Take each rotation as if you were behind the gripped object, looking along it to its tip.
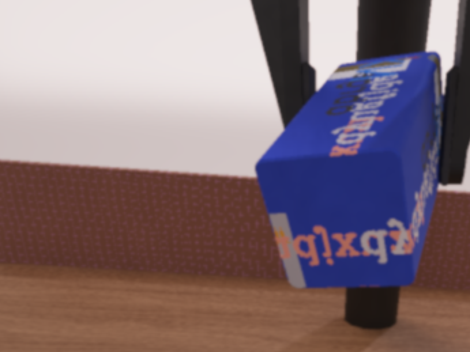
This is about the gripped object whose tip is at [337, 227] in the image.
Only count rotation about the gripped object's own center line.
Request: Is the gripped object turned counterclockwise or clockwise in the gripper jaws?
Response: clockwise

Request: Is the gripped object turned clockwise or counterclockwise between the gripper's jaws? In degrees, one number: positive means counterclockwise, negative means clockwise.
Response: -10
